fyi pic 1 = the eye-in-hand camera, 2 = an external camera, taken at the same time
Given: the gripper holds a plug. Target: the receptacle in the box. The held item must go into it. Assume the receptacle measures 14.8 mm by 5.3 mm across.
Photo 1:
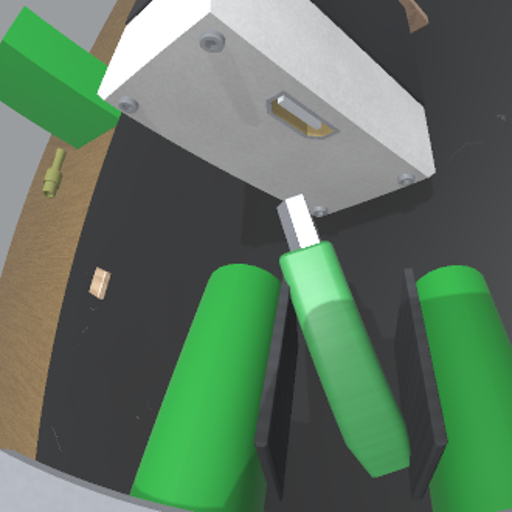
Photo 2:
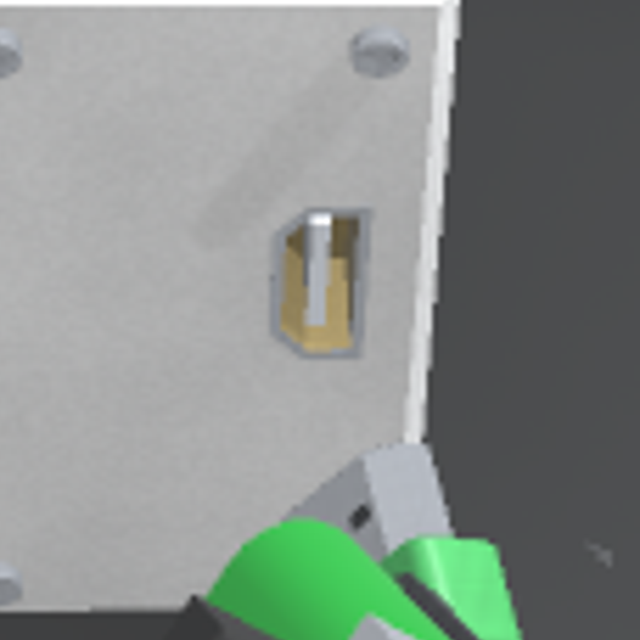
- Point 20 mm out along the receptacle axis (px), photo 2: (329, 495)

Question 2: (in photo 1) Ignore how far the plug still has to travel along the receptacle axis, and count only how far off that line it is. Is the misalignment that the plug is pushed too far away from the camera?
No

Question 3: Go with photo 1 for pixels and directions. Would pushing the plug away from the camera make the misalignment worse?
No
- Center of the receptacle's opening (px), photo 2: (319, 283)
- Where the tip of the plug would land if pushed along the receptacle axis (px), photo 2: (333, 269)
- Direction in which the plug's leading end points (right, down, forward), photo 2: [-0.23, -0.92, 0.31]
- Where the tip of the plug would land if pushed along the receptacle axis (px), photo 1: (298, 113)
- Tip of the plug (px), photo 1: (295, 212)

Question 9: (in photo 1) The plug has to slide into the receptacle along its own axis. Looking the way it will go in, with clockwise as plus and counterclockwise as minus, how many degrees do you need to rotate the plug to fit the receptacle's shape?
-32°
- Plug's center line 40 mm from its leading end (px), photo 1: (385, 446)
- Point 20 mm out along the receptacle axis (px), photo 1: (297, 214)
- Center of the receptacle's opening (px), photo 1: (300, 119)
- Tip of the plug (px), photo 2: (345, 486)

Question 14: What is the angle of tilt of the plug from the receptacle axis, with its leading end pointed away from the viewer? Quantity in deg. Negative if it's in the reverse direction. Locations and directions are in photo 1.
-2

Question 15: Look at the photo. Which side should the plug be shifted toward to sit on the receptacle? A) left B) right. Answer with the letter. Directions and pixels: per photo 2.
A

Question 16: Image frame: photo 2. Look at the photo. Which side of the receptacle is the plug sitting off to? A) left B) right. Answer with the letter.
B
